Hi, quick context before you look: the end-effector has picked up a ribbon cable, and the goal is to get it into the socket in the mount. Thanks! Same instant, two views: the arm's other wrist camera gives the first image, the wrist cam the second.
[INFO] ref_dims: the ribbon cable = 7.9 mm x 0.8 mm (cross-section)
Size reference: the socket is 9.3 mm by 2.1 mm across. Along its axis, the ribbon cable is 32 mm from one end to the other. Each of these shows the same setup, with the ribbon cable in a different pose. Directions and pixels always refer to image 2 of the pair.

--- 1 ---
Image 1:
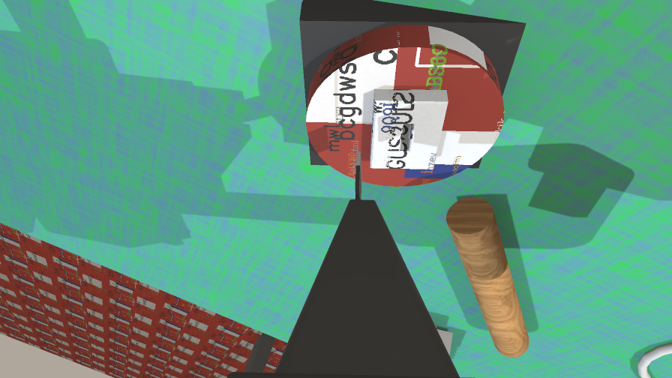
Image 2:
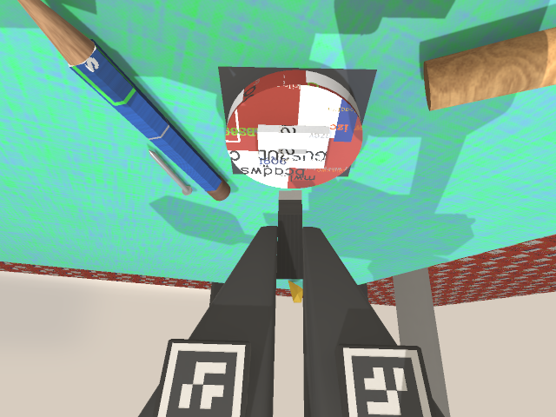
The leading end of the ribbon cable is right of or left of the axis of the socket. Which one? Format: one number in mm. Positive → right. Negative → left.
-0.8

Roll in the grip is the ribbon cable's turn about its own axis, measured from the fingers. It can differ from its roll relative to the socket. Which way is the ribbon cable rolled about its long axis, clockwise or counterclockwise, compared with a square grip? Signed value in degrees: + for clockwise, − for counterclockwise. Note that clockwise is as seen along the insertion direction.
-4

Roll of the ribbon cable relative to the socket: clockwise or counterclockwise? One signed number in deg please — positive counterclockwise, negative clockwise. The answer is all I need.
+4

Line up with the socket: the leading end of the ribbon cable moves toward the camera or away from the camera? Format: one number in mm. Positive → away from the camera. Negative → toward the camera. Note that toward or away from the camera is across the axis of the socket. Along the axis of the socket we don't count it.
-10.9

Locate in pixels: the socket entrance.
(292, 152)

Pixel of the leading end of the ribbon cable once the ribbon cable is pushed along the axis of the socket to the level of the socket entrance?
(290, 174)

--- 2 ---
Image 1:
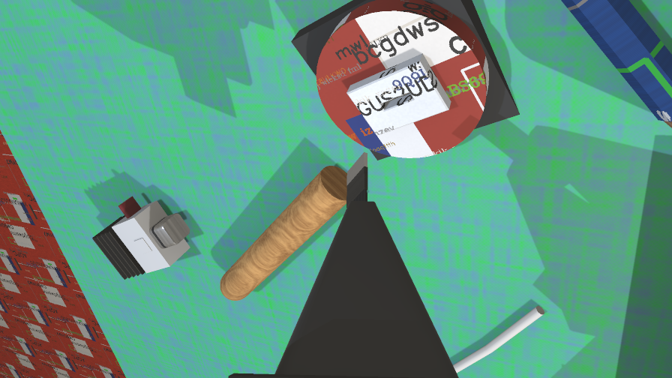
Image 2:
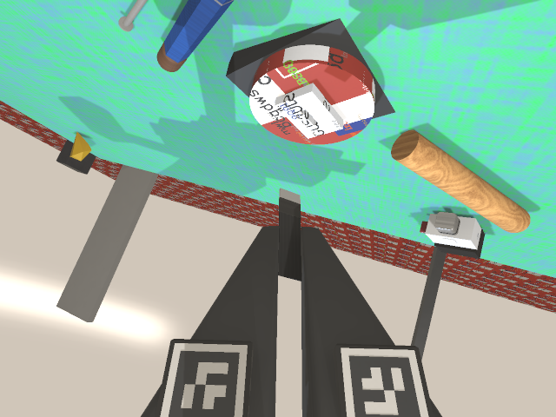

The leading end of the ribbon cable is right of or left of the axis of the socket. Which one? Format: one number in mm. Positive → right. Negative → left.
-3.5

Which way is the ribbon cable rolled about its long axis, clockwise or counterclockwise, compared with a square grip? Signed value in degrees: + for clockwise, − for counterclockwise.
+28

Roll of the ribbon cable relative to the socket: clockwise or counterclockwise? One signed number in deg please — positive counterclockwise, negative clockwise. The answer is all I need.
+26

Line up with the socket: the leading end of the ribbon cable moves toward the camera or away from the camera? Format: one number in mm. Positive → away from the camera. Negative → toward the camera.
-2.8

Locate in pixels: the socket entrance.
(309, 118)

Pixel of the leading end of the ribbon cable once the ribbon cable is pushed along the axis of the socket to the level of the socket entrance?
(299, 121)

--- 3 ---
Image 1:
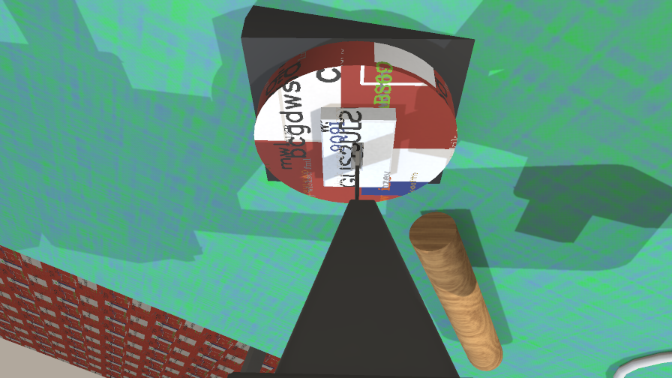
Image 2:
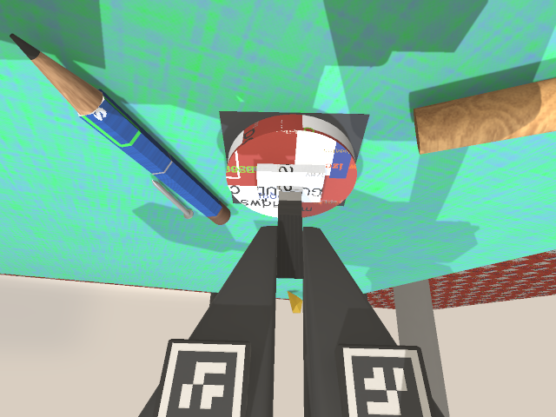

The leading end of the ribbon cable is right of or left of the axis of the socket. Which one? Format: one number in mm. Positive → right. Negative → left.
0.0

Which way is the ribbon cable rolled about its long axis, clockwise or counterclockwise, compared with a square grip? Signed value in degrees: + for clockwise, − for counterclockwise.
0

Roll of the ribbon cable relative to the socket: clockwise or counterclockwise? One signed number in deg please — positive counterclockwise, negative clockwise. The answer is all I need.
0

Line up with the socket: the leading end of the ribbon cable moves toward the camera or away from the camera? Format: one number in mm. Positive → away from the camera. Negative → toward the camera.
0.0

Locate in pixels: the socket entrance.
(289, 188)

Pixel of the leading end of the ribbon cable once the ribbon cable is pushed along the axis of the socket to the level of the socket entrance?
(289, 188)

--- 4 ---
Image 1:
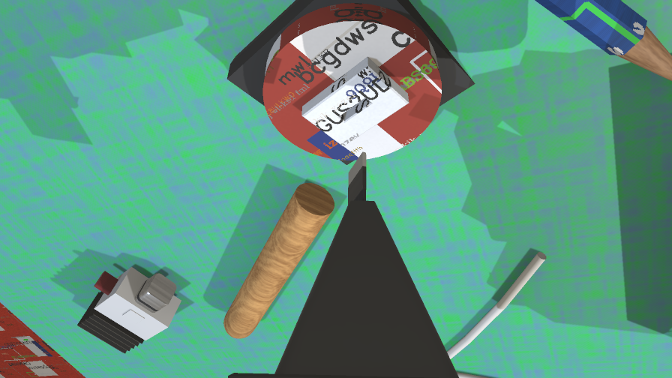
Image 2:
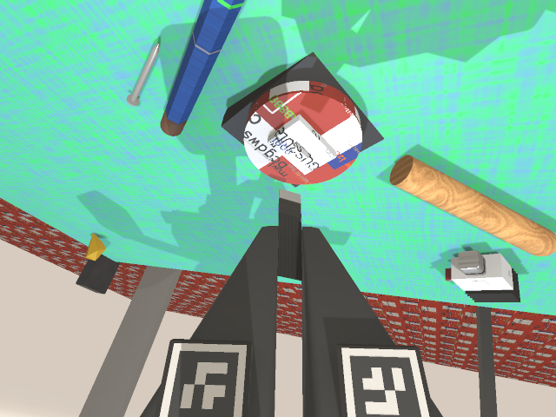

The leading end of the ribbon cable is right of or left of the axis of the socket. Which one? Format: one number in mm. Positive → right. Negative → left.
-3.9

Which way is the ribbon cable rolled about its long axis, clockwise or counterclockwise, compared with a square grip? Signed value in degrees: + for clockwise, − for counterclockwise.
+22

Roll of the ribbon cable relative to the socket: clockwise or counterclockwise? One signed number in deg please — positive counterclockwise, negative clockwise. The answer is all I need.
+24

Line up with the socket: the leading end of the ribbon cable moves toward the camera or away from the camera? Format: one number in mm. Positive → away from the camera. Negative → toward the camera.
+0.1

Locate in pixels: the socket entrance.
(302, 150)

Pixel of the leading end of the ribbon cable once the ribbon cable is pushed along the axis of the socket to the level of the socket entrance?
(292, 150)
